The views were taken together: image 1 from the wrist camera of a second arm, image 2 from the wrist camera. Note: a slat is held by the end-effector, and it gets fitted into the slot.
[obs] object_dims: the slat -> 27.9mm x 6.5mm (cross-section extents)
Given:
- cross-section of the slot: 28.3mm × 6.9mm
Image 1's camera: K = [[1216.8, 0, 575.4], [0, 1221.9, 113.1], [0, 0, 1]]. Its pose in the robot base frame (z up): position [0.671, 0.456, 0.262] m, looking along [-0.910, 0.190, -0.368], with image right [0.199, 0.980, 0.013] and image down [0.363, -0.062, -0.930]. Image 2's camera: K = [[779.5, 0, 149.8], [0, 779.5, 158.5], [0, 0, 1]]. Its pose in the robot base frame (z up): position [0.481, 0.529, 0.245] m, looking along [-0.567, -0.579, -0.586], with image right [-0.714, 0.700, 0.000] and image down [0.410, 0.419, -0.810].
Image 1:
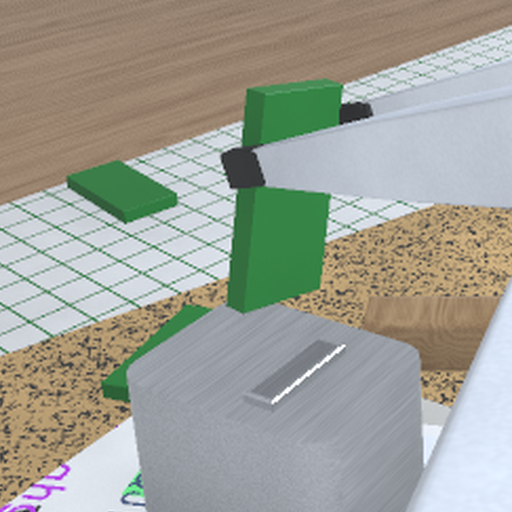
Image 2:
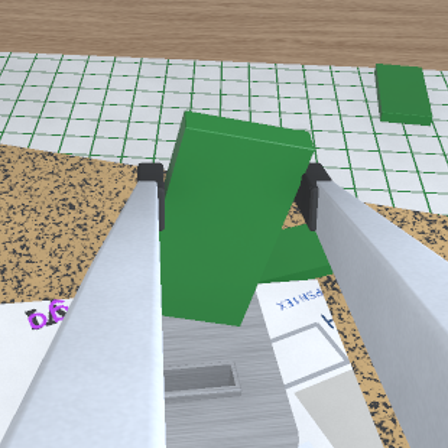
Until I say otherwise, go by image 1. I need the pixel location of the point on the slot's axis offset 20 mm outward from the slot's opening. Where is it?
(289, 302)

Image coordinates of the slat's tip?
(274, 297)

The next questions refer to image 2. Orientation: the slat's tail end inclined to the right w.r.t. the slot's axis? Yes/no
yes

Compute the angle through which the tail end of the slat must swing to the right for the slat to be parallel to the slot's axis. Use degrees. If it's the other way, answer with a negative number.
-12

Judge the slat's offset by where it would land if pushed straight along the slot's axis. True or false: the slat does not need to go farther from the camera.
True

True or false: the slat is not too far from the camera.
False

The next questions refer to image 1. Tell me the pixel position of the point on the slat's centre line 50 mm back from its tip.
(293, 116)

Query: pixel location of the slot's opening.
(295, 367)

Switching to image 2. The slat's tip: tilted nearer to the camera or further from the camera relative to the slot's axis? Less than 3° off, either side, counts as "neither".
neither

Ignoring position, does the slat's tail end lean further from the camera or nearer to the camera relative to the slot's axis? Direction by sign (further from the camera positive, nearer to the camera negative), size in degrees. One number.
-1

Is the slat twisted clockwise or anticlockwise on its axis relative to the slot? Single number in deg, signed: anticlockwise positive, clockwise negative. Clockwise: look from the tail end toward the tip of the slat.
-6

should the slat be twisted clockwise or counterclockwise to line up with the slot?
counterclockwise

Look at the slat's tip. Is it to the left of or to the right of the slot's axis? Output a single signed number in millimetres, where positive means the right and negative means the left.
+1

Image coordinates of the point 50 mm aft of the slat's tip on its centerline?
(239, 159)

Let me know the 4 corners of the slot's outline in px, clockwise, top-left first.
(125, 373), (230, 364), (235, 385), (127, 395)

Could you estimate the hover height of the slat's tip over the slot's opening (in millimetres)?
18 mm

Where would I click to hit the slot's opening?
(179, 379)

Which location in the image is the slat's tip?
(186, 309)

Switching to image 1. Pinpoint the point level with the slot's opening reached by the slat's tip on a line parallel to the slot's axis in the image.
(279, 357)

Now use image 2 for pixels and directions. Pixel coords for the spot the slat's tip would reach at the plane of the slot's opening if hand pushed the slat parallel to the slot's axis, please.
(184, 357)

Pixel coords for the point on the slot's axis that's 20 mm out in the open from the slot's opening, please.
(181, 327)

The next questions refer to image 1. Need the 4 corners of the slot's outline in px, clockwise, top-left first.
(249, 391), (318, 339), (338, 345), (270, 398)
